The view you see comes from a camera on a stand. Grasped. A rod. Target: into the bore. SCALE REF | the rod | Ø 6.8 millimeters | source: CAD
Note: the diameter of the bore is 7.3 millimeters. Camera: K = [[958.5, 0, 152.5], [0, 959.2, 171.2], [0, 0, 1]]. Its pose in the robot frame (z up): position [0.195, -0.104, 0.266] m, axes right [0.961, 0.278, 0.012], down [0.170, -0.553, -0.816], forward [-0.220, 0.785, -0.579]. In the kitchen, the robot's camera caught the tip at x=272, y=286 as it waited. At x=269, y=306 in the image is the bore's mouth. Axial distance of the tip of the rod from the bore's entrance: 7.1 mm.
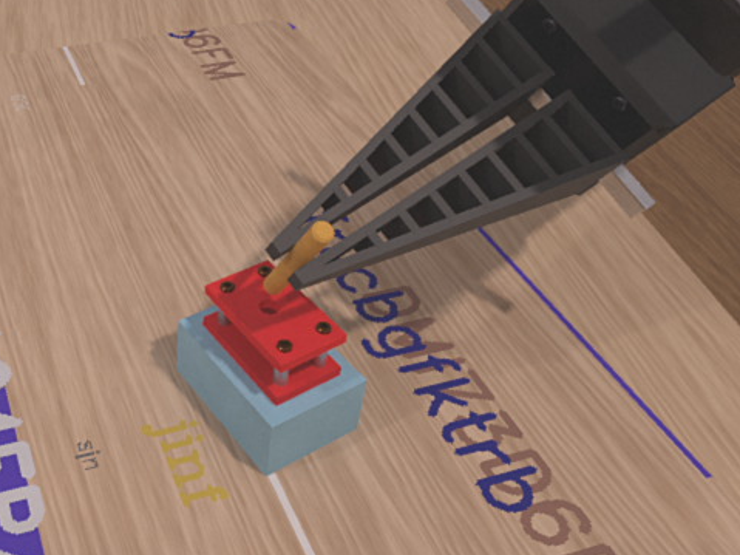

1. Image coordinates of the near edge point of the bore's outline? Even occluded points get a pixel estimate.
x=268, y=314
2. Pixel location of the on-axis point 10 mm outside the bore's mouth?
x=272, y=284
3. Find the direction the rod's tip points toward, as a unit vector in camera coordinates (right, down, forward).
[-0.18, 0.42, 0.89]
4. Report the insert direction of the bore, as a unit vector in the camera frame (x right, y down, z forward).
[-0.01, 0.82, 0.58]
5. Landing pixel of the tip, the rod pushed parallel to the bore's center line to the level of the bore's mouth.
x=270, y=301
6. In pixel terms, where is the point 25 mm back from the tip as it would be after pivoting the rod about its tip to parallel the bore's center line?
x=279, y=227
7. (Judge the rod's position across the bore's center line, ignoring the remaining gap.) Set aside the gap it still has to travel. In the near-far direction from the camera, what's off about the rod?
It's too far from the camera.
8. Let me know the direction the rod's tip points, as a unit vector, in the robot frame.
[-0.30, 0.41, -0.86]
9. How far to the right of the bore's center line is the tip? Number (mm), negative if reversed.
0.2
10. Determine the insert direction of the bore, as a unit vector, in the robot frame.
[0.00, 0.00, -1.00]
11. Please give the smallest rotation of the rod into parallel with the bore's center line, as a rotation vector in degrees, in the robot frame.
[-25, -18, 0]
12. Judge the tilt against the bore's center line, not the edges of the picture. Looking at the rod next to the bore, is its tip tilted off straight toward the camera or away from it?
Its tip is tilted off away from the camera.
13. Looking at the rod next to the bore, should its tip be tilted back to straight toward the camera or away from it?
Its tip should be tilted back toward the camera.
